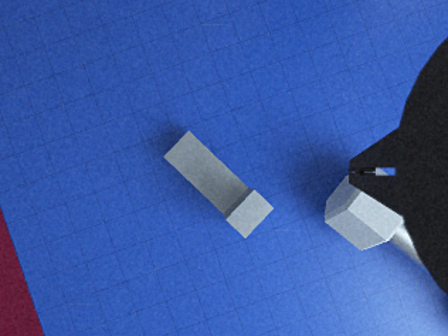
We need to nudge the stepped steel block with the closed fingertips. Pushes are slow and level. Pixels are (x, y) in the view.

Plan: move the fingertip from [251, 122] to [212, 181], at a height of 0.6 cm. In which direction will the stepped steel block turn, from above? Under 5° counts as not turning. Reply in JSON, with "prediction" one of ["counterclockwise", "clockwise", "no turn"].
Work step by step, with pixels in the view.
In the view, it goes mostly down.
The center of mass is at [225, 190].
The push's line passes left of the center of mass.
Pushing down, left of the center of mass, turns it counterclockwise.
Answer: {"prediction": "counterclockwise"}
